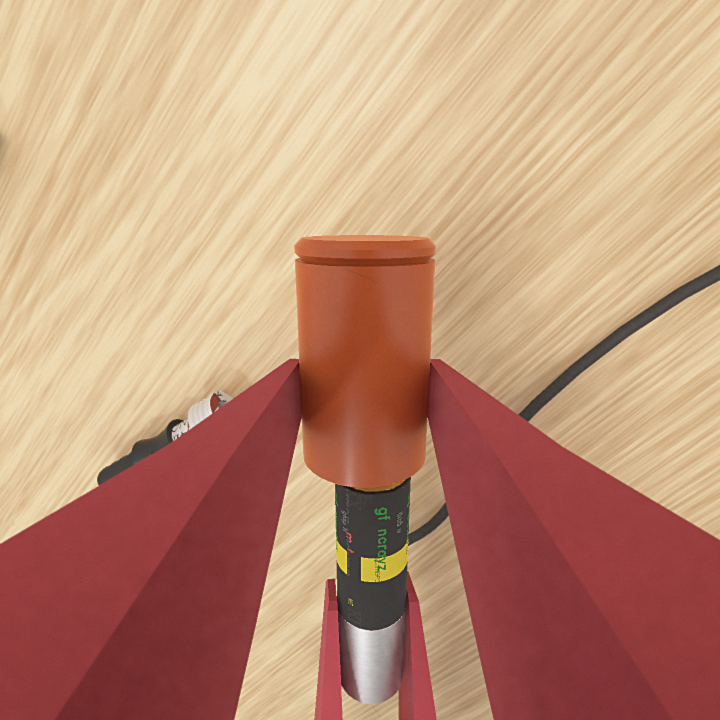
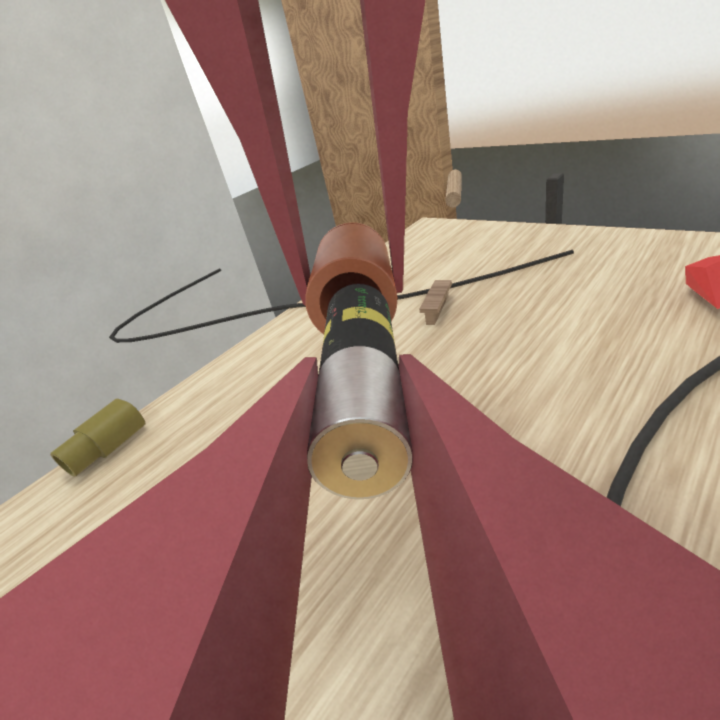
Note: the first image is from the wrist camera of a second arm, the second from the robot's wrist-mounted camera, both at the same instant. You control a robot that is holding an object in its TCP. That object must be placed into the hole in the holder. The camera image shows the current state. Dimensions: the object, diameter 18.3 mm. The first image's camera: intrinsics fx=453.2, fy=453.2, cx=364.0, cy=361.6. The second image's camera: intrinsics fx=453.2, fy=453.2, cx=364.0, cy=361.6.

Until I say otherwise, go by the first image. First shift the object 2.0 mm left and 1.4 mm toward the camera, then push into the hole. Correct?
Yes. It's already straight, so go ahead.
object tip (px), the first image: (372, 471)
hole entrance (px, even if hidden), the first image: (364, 454)
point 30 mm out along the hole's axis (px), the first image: (364, 559)
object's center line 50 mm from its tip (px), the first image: (371, 631)
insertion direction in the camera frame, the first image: [0.00, -0.95, -0.31]
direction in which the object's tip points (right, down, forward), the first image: [0.00, -0.95, -0.31]
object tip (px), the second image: (358, 313)
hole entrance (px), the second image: (351, 303)
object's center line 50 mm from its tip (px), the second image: (359, 411)
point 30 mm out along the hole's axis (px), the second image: (350, 348)
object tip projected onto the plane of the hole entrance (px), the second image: (358, 306)
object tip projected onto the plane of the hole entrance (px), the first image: (372, 451)
